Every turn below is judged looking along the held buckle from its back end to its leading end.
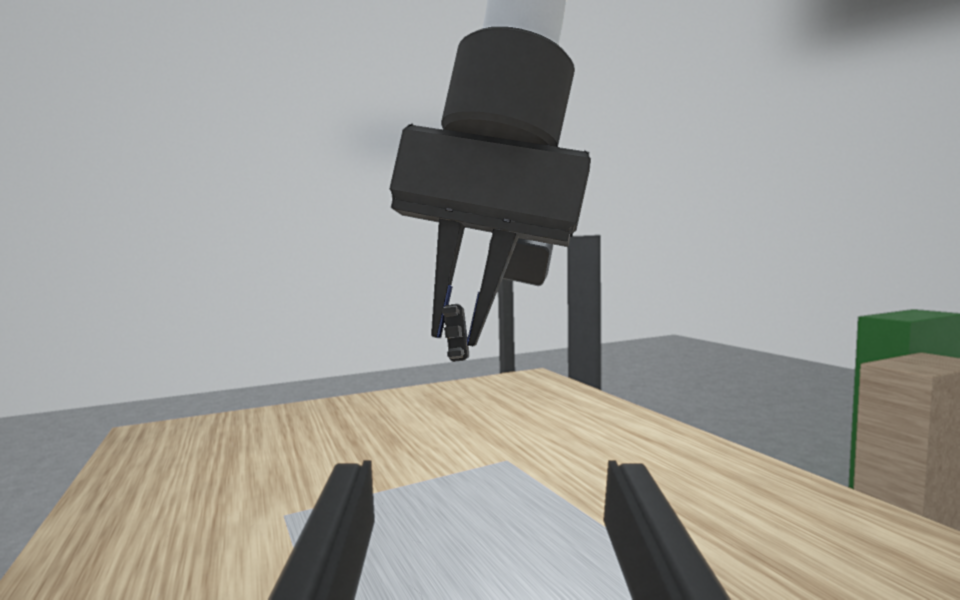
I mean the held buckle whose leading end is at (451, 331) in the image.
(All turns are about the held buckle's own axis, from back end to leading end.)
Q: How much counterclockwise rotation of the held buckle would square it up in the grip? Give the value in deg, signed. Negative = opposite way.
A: 20

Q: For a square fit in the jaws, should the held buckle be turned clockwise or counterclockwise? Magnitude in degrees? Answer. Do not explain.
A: Counterclockwise, 20°
